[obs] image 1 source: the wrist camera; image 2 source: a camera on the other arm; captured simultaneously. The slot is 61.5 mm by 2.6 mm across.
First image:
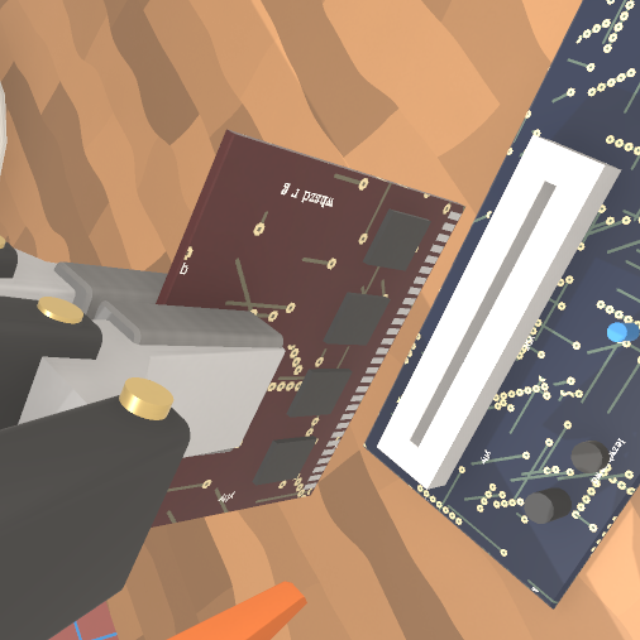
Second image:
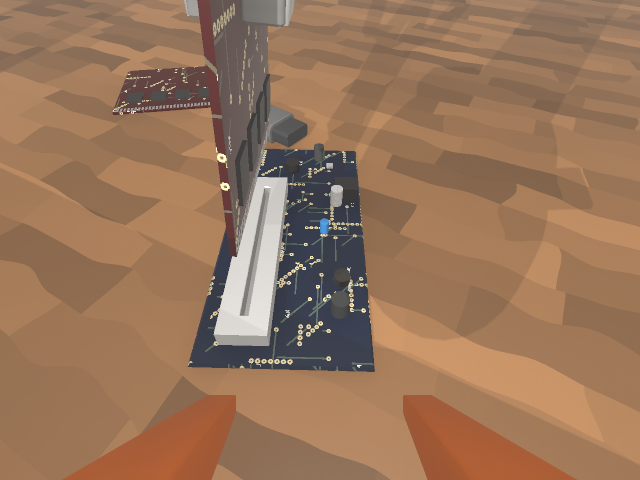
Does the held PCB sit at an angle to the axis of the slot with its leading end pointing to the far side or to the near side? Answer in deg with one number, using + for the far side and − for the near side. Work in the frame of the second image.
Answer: -4

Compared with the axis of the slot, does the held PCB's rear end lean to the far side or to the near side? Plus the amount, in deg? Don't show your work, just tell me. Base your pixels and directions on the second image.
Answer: 4° to the far side
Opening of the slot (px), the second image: (257, 240)
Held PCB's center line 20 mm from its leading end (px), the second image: (250, 115)
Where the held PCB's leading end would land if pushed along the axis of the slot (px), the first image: (477, 354)

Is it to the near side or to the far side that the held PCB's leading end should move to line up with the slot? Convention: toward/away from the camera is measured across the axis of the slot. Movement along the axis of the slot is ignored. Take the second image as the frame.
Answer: Far side

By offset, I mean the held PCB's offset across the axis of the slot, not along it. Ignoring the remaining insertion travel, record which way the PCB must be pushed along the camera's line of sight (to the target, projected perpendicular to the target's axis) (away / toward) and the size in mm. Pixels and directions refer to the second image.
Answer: Away, 6.0 mm
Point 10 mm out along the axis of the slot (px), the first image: (449, 323)
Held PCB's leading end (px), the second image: (253, 181)
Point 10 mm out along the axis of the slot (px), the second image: (254, 221)
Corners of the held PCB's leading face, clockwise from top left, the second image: (264, 134), (268, 134), (237, 254), (230, 253)
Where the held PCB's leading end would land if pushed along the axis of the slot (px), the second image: (264, 252)
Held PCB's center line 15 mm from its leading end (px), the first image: (331, 359)
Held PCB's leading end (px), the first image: (379, 359)
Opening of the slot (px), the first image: (476, 323)

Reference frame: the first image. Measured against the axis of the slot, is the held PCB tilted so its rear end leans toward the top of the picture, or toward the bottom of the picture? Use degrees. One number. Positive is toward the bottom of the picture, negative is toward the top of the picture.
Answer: -2

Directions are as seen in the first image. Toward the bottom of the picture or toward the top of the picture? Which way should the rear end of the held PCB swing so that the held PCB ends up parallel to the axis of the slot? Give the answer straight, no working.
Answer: Down
